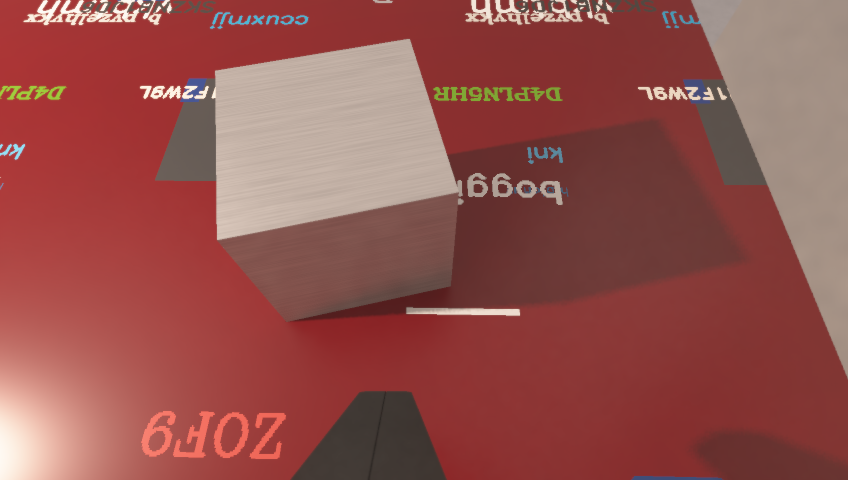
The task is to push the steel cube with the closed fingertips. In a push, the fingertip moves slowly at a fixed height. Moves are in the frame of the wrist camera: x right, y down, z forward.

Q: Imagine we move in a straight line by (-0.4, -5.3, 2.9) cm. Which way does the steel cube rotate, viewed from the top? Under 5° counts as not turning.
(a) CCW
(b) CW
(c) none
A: a
